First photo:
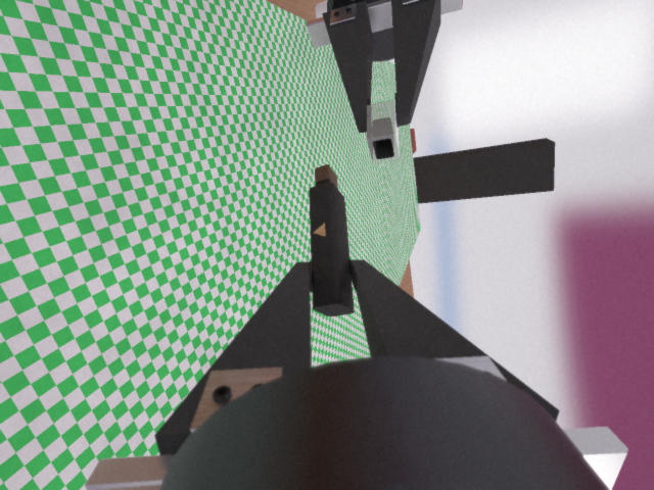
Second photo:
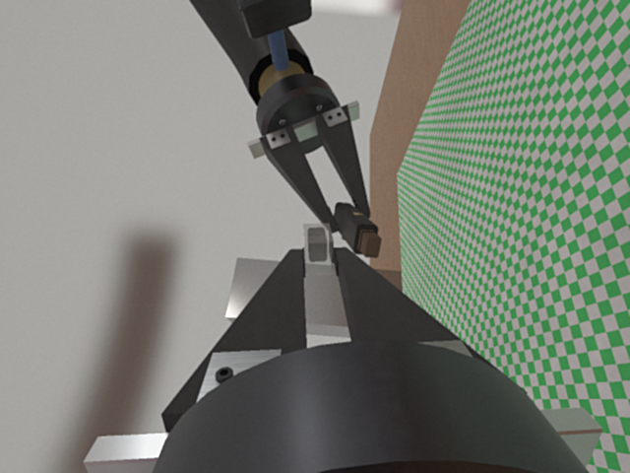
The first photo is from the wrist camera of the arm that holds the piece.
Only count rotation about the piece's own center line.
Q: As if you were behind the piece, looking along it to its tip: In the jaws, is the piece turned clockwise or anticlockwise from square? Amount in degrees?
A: 27° anticlockwise
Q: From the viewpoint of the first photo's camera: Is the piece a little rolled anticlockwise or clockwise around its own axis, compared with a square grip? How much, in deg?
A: 27° anticlockwise
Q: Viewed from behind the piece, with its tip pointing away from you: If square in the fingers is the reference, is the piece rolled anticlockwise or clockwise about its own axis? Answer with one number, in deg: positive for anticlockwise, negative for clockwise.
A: 27
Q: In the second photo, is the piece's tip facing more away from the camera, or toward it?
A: toward
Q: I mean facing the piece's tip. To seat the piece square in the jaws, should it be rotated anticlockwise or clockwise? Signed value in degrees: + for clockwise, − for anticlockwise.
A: -27
